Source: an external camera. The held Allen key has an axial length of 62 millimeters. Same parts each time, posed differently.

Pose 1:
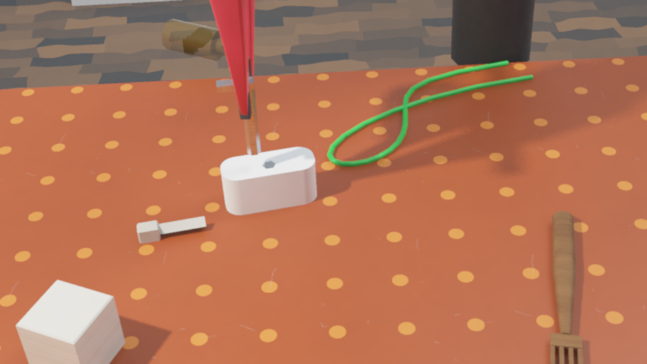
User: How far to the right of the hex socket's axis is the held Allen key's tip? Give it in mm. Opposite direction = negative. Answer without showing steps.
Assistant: -9.5
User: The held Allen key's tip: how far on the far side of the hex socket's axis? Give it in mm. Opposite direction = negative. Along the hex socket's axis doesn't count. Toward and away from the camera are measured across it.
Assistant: -0.8
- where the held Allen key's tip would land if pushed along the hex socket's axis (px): (255,166)

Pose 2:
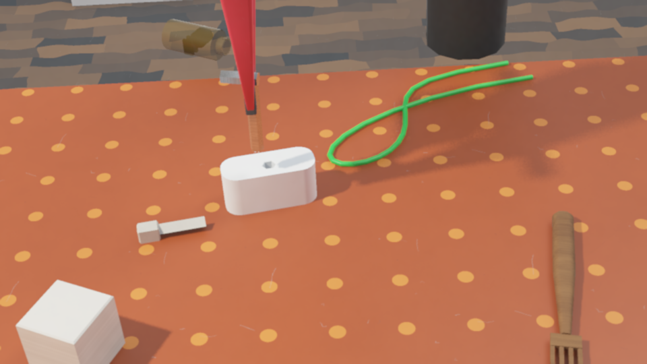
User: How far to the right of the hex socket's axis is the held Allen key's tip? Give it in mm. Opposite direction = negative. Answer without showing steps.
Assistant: -7.0
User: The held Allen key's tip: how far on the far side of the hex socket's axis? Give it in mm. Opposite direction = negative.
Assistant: -7.9
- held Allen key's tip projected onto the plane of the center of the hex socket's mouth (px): (259,172)

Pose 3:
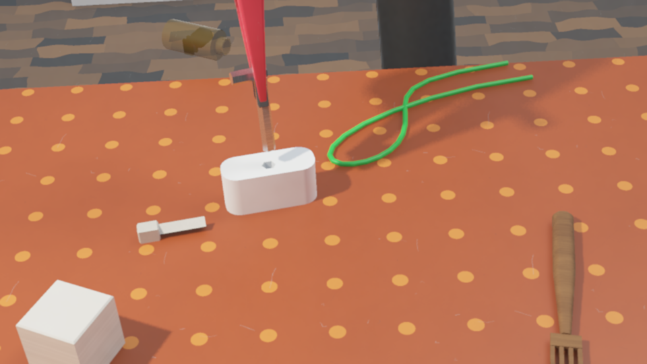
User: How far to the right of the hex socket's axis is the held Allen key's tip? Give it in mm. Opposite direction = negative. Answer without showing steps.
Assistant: 1.4
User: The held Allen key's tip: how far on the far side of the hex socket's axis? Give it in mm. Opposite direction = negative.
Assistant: 1.6
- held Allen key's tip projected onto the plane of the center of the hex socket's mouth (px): (270,163)

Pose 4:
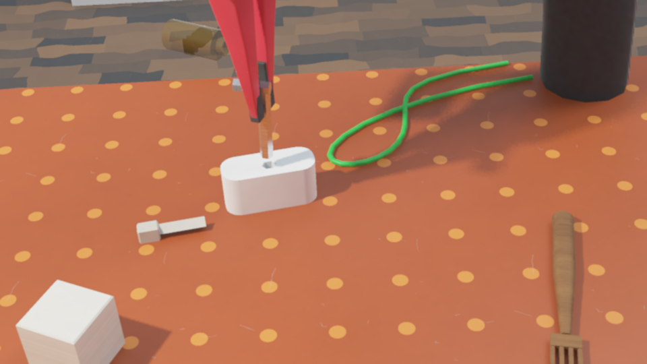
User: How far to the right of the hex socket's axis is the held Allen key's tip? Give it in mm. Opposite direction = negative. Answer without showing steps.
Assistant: -1.0
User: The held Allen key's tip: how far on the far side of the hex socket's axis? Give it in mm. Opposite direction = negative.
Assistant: -2.5
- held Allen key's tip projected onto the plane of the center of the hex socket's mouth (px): (267,166)

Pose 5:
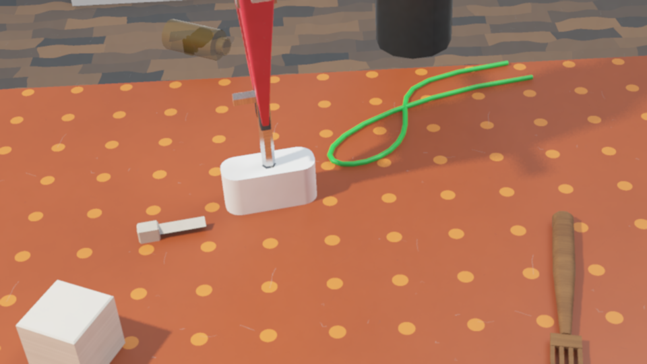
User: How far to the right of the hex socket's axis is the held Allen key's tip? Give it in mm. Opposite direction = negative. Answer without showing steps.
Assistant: 0.0
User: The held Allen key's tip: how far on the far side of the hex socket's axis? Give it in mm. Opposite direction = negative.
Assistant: 0.0
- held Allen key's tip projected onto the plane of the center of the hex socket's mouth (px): (268,164)
